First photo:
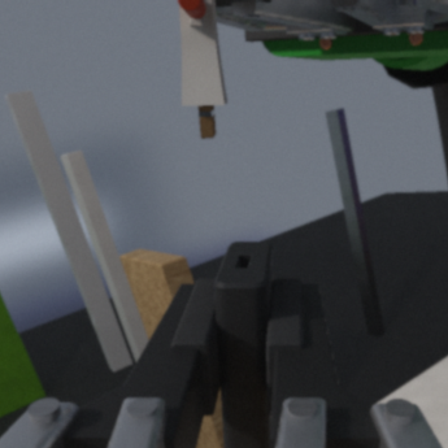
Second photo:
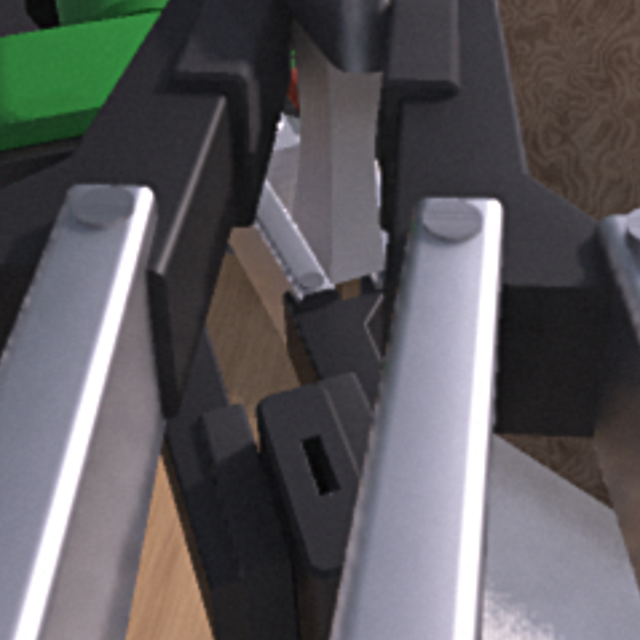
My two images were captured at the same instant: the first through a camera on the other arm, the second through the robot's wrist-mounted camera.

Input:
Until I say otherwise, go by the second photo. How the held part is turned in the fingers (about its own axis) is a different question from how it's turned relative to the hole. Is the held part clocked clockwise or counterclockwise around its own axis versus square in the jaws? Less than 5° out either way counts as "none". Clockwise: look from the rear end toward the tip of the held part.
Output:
Counterclockwise
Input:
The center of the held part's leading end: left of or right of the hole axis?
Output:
Right
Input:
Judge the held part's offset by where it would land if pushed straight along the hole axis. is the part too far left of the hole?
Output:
no
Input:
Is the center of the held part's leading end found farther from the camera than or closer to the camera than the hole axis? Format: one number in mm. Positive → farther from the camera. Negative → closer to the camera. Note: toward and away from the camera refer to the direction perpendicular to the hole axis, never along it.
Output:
6.6
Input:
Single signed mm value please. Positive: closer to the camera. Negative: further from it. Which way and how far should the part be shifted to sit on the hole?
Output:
6.6
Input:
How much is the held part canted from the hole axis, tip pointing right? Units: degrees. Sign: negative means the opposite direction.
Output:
-1
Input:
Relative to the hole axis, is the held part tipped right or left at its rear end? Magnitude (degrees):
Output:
1° right
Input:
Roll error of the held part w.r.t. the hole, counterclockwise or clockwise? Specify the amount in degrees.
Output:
4° counterclockwise
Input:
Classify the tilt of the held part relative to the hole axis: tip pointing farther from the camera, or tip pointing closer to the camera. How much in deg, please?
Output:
0°
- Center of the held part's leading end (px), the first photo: (208, 136)
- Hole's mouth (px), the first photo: (243, 260)
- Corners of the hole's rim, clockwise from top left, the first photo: (239, 254), (251, 254), (247, 267), (235, 267)
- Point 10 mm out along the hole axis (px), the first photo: (242, 217)
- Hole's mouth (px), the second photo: (319, 464)
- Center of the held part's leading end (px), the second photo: (338, 277)
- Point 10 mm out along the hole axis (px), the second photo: (316, 412)
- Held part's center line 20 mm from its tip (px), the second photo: (336, 151)
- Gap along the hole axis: 27.3 mm
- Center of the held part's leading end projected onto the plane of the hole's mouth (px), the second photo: (344, 424)
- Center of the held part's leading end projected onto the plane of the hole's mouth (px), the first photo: (216, 268)
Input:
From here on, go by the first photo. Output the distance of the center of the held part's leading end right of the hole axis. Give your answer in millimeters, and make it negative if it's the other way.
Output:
-6.0
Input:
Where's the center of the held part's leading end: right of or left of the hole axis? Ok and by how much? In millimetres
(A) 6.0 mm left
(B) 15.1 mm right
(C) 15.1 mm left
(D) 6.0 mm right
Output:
A
